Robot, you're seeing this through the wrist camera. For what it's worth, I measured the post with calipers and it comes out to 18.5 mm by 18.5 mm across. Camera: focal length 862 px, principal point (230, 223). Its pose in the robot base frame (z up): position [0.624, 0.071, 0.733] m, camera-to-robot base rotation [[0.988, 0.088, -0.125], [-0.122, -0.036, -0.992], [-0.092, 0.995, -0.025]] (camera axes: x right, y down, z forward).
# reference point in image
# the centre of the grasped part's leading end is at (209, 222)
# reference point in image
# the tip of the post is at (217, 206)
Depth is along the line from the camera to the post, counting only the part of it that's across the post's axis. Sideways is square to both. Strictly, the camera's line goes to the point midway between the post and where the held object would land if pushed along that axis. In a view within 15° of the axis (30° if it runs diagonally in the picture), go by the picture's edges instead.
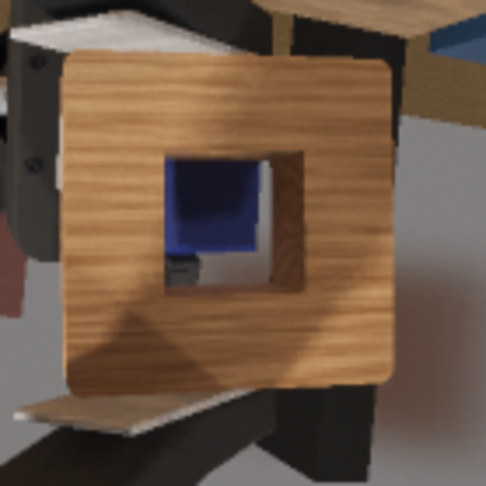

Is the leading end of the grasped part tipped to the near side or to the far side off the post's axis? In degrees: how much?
far side, 11°
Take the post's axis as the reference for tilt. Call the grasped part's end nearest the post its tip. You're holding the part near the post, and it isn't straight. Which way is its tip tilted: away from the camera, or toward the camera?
away
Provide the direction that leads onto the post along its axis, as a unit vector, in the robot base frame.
[-0.47, -0.87, -0.15]
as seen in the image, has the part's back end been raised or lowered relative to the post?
it's been raised.
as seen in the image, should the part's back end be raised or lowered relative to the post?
it should be lowered.
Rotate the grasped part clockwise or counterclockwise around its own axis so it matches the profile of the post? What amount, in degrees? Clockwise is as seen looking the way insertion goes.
clockwise, 1°
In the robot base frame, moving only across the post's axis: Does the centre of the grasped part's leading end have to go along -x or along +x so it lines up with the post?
+x
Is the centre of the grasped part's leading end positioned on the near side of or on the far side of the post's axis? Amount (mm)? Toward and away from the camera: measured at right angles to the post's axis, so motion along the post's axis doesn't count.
near side, 5.9 mm
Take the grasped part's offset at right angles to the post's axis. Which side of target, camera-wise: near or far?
Near.
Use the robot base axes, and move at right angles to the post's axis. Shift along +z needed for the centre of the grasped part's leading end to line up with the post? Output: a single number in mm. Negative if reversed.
-1.2
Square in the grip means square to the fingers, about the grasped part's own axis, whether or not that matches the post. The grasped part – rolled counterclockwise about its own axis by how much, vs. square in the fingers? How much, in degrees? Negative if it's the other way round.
0
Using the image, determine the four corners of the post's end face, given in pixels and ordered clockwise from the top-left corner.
(181, 167), (255, 168), (250, 244), (178, 244)
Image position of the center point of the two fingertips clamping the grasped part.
(221, 222)
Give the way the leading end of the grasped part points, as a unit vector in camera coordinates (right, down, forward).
[-0.22, 0.00, 0.98]
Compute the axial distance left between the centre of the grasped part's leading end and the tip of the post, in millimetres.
15.4 mm
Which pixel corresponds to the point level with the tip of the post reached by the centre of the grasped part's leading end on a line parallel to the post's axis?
(183, 209)
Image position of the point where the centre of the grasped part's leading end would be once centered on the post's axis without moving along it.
(246, 219)
